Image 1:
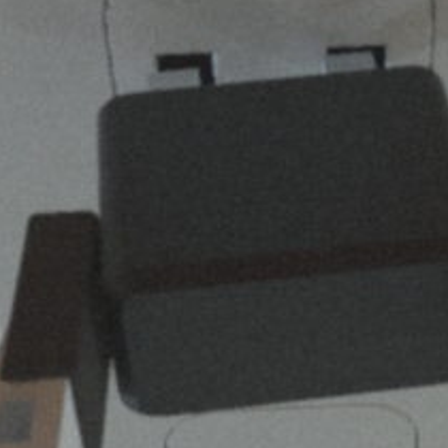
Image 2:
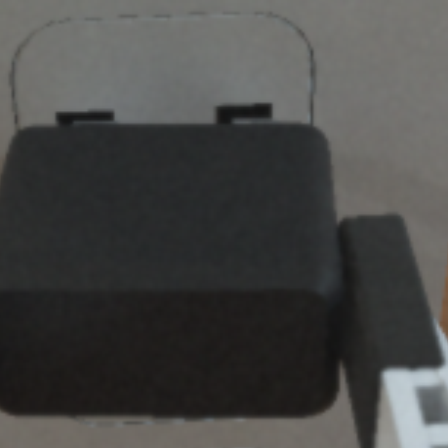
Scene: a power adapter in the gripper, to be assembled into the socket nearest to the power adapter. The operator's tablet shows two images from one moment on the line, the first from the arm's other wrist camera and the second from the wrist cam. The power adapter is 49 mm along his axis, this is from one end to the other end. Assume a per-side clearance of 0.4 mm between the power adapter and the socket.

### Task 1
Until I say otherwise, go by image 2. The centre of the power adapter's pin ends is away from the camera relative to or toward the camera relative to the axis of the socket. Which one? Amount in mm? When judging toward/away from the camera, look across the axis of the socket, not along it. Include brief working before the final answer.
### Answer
Image 2: tip at (176, 131), socket at (164, 125)
Image 1: tip at (260, 73), socket at (272, 68)
Let g be the gap along the axis, d the offset away from image 2's camera, and s the offset to the right in image 2
s ≈ 1.5 mm
In image 2 it looks 0.8 mm out along the axis: 0.51 g + 0.86 d - 0.01 s = 0.8
In image 1 it looks 0.6 mm out along the axis: 0.54 g - 0.84 d + 0.04 s = 0.6
Solving: g = 1.3 mm, d = 0.2 mm
Final answer: Away, 0.2 mm
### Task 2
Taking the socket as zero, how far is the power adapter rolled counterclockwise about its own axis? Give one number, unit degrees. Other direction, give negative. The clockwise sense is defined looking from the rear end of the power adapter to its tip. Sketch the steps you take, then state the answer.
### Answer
Across its tip, its midline runs from (74, 132) to (278, 130)
Matched to the socket, that would run from (74, 131) to (278, 131)
So it's rolled about 0°
Final answer: 0
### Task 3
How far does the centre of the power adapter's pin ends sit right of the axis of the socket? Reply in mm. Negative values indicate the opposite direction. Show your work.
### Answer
Tip at (176, 131), socket at (164, 125)
Gap along the axis ≈ 1.3 mm
Pushed straight in, it lands at (175, 126)
Its miss has a component of 10.7 px right
Scale that way ≈ 7.18 px/mm
Offset = 10.7 / 7.18 = 1.5 mm
Final answer: +1.5
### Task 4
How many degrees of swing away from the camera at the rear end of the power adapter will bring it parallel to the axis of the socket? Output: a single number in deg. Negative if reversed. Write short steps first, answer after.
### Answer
If it were straight, the power adapter would be seen about 31° from end-on
It's seen about 30° from end-on
Its rear end leans 31 - 30 = 1° toward the camera, so its tip points away from the camera
Final answer: +1
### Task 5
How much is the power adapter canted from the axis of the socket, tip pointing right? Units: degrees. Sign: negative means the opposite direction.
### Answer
+5
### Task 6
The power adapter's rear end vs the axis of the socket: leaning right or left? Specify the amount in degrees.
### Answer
Left, 5°
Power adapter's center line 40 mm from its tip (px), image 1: (298, 284)
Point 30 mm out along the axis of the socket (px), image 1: (277, 215)
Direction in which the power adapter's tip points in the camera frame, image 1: [-0.13, -0.68, 0.72]
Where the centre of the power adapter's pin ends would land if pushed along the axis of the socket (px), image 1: (260, 68)
